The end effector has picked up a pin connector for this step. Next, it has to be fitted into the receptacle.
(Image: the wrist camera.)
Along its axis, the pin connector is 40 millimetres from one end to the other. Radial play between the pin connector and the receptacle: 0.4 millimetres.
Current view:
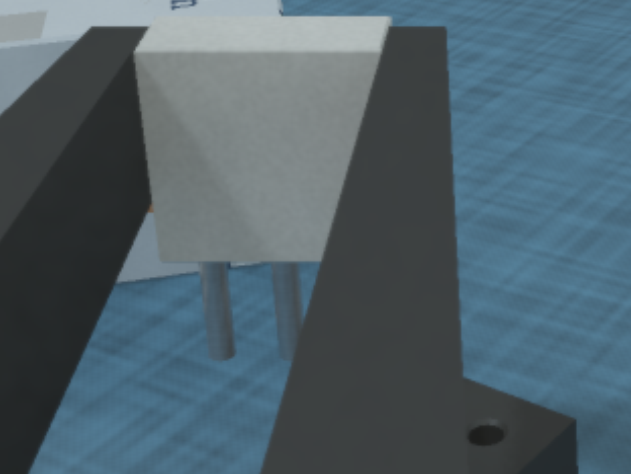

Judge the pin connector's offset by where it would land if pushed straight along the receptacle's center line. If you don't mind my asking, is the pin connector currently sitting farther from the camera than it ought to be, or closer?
farther
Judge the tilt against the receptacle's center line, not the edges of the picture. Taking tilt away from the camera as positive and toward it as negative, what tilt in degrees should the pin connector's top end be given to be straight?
+2°
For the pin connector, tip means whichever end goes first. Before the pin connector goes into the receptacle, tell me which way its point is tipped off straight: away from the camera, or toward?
Away
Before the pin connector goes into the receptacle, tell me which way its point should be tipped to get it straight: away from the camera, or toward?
Toward
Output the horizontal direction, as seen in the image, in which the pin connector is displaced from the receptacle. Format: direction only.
left
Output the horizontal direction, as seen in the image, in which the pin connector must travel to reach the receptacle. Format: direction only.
right
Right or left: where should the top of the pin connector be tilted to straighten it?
left
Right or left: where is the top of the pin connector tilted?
right
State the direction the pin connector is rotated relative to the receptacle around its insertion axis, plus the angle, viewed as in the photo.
counterclockwise, 34°
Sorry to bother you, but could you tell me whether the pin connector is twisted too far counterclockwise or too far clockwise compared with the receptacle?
Counterclockwise
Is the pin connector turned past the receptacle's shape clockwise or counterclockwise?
counterclockwise
